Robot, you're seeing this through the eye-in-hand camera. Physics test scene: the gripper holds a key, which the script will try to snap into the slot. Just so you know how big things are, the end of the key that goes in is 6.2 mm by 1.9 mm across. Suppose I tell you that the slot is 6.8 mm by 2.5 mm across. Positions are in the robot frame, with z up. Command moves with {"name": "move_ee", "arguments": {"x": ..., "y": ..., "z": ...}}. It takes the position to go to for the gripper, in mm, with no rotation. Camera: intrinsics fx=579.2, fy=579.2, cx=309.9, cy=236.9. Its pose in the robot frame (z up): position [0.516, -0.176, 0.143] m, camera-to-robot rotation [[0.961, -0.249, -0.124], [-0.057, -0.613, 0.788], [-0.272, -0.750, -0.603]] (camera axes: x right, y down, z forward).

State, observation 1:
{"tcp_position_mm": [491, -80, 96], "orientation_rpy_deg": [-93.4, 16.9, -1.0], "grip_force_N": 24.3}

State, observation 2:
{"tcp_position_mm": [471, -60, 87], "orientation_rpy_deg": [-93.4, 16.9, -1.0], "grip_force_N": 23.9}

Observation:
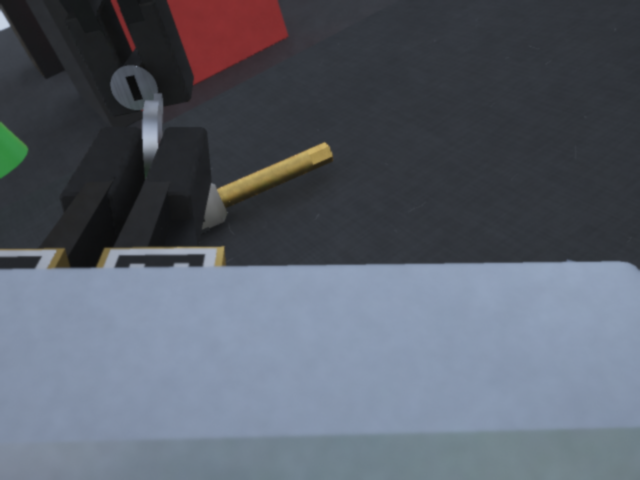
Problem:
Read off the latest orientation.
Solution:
[-93.4, 16.9, -1.0]

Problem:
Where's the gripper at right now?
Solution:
[471, -60, 87]

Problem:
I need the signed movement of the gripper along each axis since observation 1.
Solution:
[-20, 20, -9]

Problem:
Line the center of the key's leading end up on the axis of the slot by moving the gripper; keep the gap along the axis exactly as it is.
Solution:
{"name": "move_ee", "arguments": {"x": 466, "y": -60, "z": 92}}
